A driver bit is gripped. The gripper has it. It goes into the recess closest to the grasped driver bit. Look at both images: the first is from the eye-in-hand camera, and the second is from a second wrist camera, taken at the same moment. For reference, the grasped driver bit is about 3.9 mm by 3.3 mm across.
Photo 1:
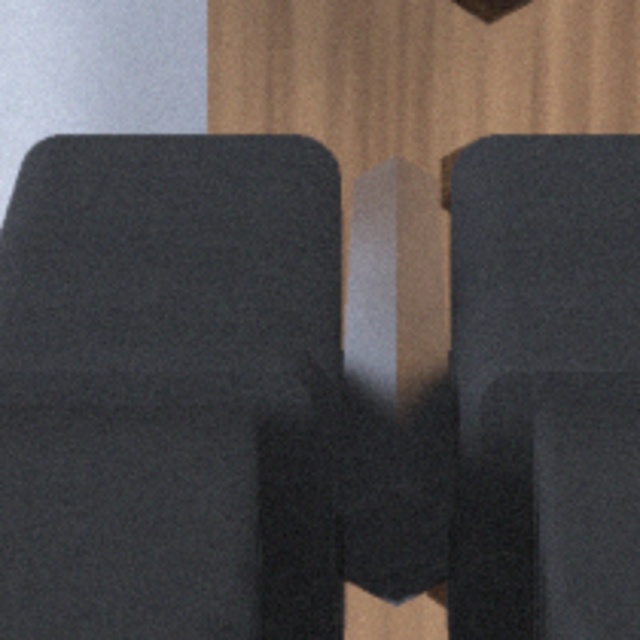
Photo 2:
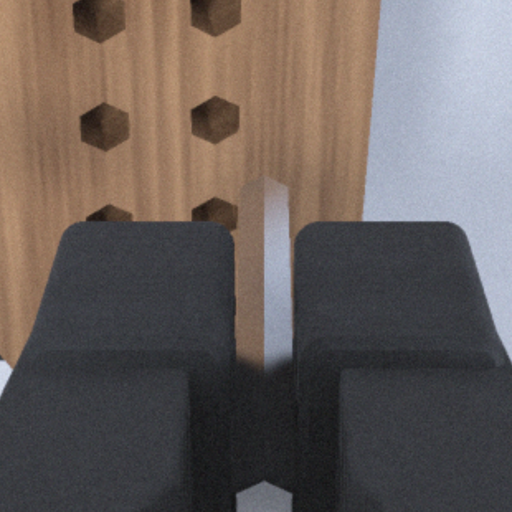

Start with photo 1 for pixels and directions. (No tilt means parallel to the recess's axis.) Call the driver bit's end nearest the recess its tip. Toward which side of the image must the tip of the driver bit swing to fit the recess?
Right

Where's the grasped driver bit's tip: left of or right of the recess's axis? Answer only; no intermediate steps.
Left

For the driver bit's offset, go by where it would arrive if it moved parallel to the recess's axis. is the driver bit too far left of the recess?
yes

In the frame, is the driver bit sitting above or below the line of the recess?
Above

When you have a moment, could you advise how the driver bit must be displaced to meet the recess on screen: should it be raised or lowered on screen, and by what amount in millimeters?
Lowered, 1 mm

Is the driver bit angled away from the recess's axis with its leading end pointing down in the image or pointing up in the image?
Up

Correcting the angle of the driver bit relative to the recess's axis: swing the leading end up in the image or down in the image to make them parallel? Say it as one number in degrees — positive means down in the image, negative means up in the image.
+6
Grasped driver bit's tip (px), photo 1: [396, 201]
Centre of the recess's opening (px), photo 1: [482, 184]
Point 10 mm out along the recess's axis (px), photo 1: [447, 230]
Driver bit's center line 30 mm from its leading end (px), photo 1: [396, 489]
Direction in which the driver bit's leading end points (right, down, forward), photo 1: [0.00, -0.39, 0.92]
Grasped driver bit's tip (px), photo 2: [264, 197]
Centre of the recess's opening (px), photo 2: [215, 120]
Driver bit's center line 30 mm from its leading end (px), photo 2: [264, 456]
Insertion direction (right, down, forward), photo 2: [-0.17, -0.66, 0.73]
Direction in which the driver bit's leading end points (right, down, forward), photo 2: [0.00, -0.60, 0.80]
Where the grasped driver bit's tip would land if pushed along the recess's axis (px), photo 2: [243, 129]
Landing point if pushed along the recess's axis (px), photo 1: [433, 160]

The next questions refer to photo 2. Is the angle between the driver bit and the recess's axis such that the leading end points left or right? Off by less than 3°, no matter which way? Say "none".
Right

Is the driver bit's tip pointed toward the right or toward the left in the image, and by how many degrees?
Toward the right, 8°

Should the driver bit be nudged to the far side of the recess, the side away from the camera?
No
